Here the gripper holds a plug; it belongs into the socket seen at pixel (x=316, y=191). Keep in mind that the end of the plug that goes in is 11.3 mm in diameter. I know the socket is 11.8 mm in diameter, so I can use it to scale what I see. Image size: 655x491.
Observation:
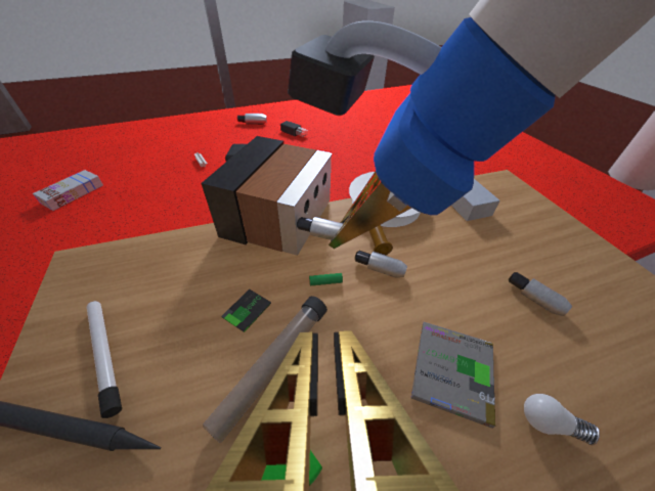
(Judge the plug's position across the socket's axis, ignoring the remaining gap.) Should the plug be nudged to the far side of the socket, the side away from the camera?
Yes

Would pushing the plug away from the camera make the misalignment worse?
No

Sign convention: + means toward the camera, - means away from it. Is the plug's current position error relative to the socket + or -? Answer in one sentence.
The error is +.

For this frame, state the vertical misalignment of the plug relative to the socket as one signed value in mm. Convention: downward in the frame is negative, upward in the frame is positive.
-30.9 mm

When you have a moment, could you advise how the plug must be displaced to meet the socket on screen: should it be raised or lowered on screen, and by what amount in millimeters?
Raised, 30.9 mm

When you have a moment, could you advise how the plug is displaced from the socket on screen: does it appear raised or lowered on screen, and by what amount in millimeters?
Lowered, 30.9 mm
